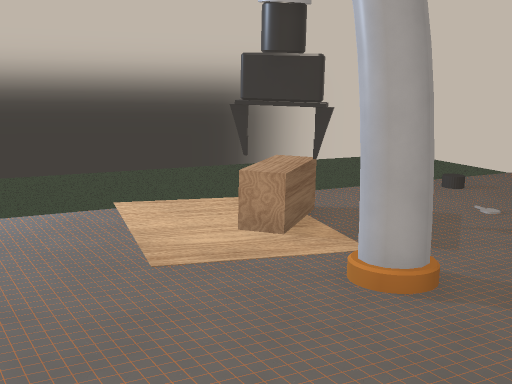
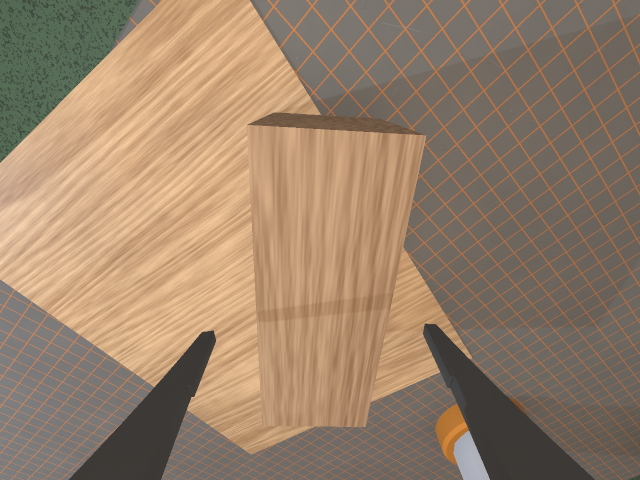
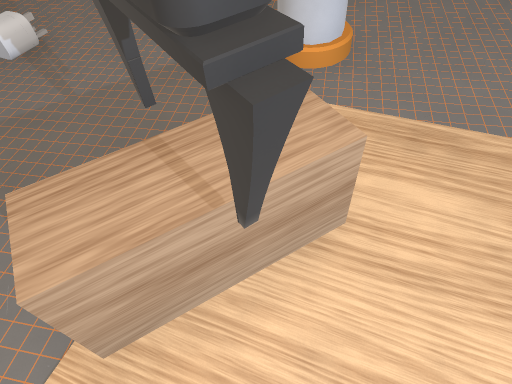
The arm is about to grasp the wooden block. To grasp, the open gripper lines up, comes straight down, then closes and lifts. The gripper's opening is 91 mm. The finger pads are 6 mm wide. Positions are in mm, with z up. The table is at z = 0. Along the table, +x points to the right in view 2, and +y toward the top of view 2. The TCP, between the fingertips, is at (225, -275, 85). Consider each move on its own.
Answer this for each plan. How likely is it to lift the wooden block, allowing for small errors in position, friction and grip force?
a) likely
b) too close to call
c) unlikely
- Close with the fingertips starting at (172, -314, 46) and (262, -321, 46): a
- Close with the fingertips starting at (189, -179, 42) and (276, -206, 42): c
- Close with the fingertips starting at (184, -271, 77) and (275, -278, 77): b
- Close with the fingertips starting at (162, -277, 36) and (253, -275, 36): c
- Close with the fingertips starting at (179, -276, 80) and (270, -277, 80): c
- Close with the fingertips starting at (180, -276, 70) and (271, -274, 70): a
